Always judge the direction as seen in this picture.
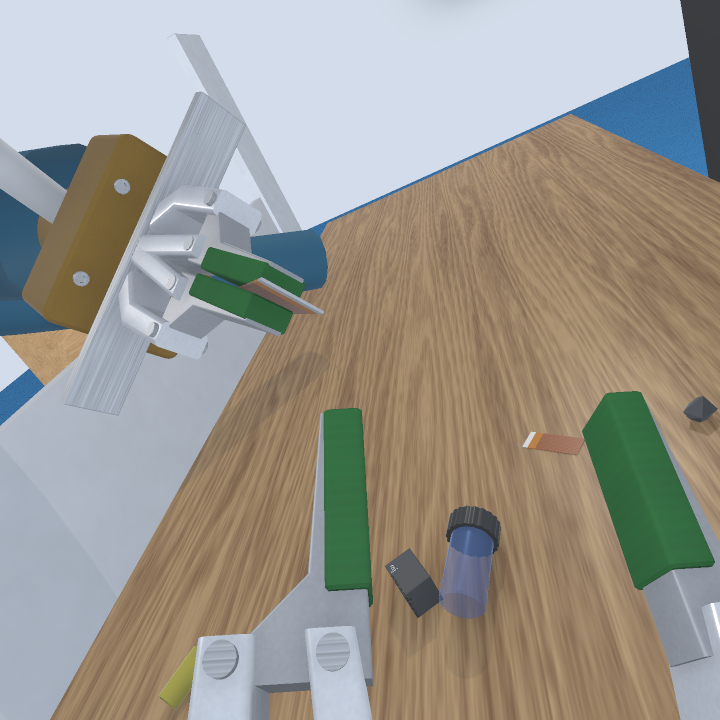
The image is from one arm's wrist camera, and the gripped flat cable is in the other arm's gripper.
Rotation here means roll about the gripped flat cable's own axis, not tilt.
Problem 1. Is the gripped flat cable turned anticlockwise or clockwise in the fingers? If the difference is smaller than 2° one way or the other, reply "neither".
clockwise
